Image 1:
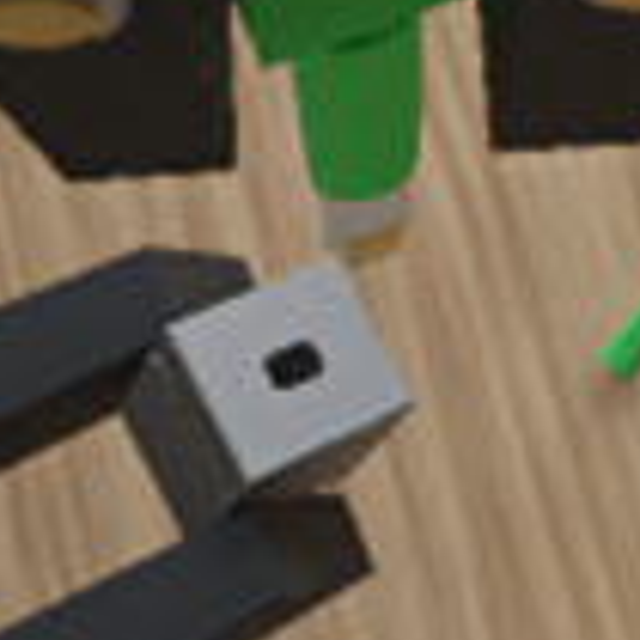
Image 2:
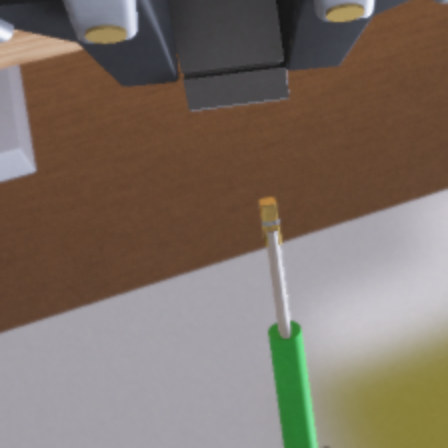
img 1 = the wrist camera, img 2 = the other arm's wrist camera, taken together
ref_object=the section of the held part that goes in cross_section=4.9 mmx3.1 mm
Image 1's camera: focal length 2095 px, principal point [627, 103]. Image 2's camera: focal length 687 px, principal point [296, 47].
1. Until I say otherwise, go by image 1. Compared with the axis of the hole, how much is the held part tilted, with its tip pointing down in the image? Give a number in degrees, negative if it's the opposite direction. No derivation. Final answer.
-11
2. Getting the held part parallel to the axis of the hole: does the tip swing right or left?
Left
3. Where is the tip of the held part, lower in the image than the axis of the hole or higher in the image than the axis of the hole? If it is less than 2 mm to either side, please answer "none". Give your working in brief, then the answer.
Tip at [369, 245], hole at [294, 365]
Gap along the axis ≈ 25.4 mm
Pushed straight in, it lands at [288, 354]
Its miss has a component of 10.0 px up in the image
Scale that way ≈ 10.29 px/mm
Offset = 10.0 / 10.29 = 1.0 mm
So: none
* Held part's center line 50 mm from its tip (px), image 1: [355, 35]
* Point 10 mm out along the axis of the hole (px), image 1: [324, 325]
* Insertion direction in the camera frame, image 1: [-0.39, 0.45, 0.80]
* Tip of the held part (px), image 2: [267, 201]
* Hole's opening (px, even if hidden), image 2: [240, 81]
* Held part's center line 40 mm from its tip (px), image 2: [294, 406]
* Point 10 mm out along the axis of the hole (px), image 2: [249, 131]
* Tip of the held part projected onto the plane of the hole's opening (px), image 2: [247, 80]
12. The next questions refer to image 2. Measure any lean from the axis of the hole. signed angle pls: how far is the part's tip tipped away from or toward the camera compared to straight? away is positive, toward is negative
+20°
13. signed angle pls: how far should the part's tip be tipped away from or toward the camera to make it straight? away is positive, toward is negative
-20°
